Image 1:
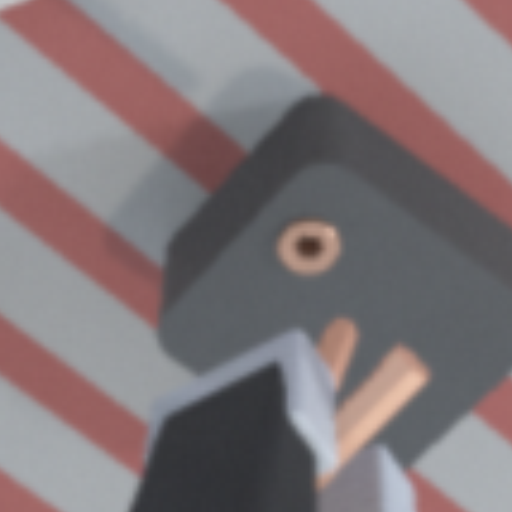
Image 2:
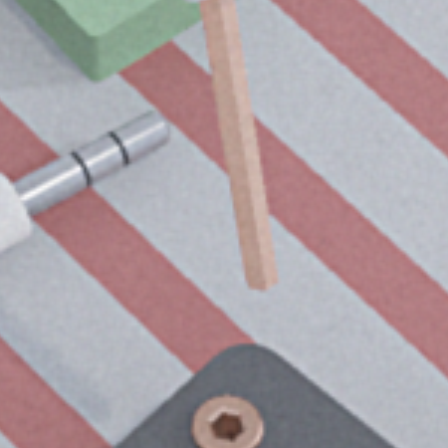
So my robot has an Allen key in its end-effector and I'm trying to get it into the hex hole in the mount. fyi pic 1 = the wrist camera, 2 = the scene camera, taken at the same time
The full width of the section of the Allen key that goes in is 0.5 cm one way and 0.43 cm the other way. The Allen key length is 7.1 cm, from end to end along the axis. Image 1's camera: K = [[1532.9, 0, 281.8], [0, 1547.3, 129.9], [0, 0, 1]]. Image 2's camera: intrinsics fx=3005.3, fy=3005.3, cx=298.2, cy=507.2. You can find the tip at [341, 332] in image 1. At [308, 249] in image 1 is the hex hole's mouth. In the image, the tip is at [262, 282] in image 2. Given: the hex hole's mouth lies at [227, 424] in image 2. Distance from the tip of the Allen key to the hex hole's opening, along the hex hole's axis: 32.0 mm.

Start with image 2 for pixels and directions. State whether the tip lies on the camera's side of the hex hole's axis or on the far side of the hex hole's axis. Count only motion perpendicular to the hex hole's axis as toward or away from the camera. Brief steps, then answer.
Image 2: tip at [262, 282], hex hole at [227, 424]
Image 1: tip at [341, 332], hex hole at [308, 249]
Let g be the gap along the axis, d the offset away from image 2's camera, and s the offset to the right in image 2
s ≈ 4.4 mm
In image 2 it looks 20.4 mm out along the axis: 0.5 g + 0.86 d - 0.01 s = 20.4
In image 1 it looks 12.9 mm out along the axis: 0.53 g - 0.85 d + 0.01 s = 12.9
Solving: g = 32.3 mm, d = 5.0 mm
Final answer: Far side
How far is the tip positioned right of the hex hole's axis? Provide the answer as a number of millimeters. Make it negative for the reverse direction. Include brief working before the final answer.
Tip at [262, 282], hex hole at [227, 424]
Gap along the axis ≈ 32.0 mm
Pushed straight in, it lands at [257, 396]
Its miss has a component of 29.2 px right
Scale that way ≈ 6.59 px/mm
Offset = 29.2 / 6.59 = 4.4 mm
Final answer: 4.4
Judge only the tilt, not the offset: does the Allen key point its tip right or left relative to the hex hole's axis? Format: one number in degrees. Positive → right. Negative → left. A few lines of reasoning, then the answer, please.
Tip at [262, 282]
30 mm back along its center line: [234, 109]
If it were straight, that would be at [267, 160]
The difference has a component of 34.7 px left
At about 7.4 px/mm, that's 34.7 / 7.4 = 4.7 mm
Its back end leans asin(4.7 / 30) = 9° that way, so its tip points right
Final answer: 9
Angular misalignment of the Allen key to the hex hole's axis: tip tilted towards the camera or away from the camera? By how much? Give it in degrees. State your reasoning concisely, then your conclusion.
If it were straight, the Allen key would be seen about 33° from end-on
It's seen about 52° from end-on
Its back end leans 52 - 33 = 19° away from the camera, so its tip points towards the camera
Final answer: Towards, 19°
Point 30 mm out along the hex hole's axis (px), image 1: [313, 352]
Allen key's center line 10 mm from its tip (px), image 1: [333, 351]
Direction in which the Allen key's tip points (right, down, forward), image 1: [0.16, -0.16, 0.97]
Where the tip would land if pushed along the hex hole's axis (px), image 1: [333, 223]
